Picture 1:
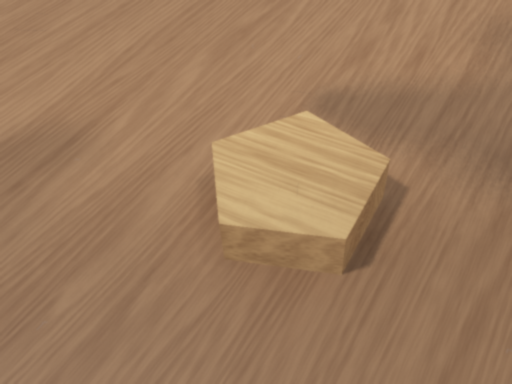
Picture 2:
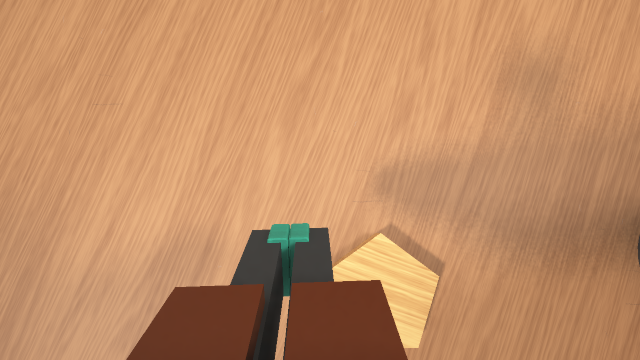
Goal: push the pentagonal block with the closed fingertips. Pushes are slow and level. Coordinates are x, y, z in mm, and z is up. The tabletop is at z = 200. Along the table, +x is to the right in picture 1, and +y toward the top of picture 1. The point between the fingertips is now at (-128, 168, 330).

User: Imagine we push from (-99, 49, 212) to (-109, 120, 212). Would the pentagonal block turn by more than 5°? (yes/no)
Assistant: yes
